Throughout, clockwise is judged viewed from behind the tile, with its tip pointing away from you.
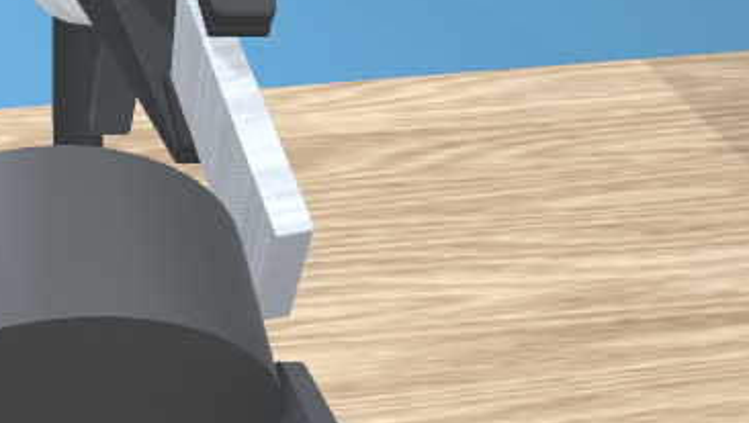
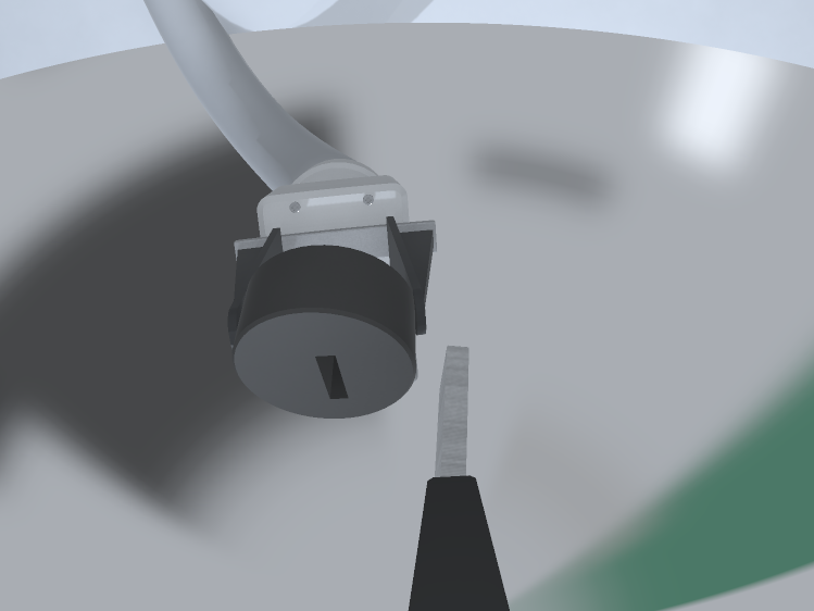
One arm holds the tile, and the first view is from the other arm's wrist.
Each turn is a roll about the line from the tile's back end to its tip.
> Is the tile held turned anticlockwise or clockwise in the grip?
clockwise
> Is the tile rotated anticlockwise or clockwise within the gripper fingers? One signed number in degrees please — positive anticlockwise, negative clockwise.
-7.4
